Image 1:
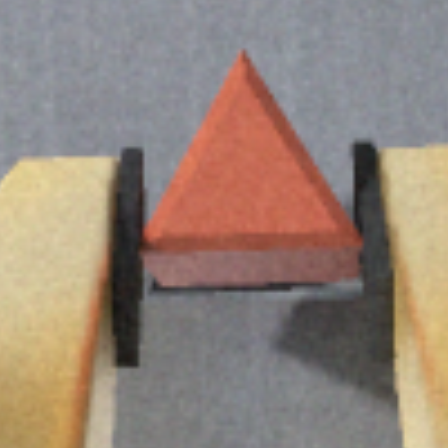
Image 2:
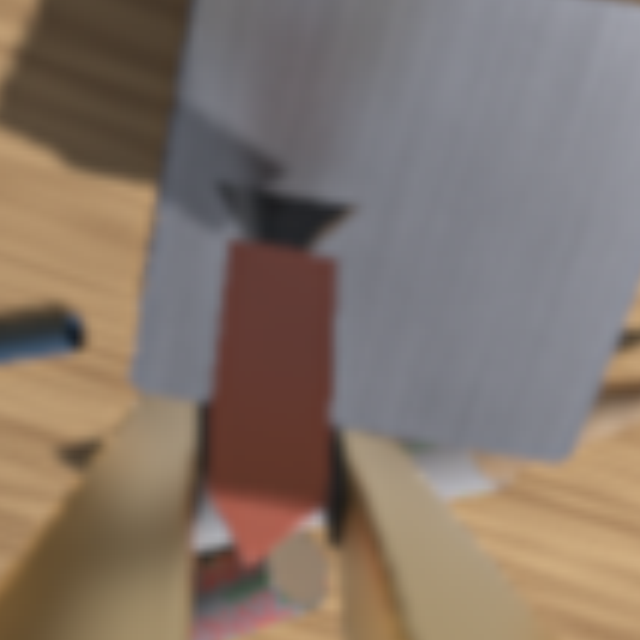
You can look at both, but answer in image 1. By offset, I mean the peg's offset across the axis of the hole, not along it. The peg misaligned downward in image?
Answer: Yes
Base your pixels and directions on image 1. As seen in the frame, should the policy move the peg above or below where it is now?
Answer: Above
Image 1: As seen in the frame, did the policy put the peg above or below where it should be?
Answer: Below
